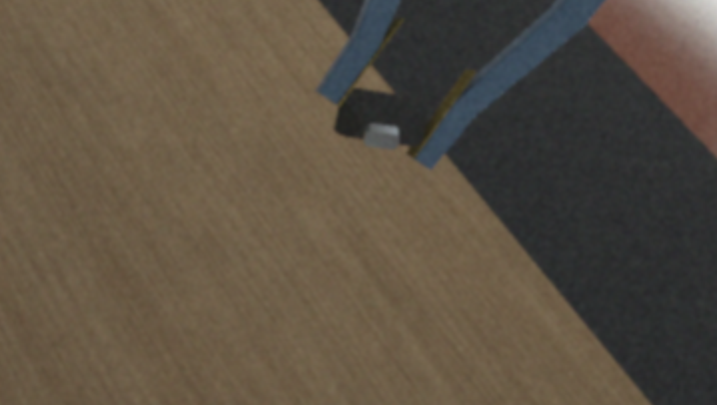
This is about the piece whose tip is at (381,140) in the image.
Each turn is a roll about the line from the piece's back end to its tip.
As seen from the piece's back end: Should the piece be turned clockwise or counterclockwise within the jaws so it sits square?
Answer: Counterclockwise
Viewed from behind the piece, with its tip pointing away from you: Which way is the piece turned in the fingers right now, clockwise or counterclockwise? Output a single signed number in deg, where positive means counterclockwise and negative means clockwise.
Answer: -27
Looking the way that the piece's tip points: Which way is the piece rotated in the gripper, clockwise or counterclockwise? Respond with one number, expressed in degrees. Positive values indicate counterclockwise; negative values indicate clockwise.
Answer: -27
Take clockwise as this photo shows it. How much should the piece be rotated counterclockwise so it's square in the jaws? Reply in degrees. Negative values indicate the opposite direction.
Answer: -27
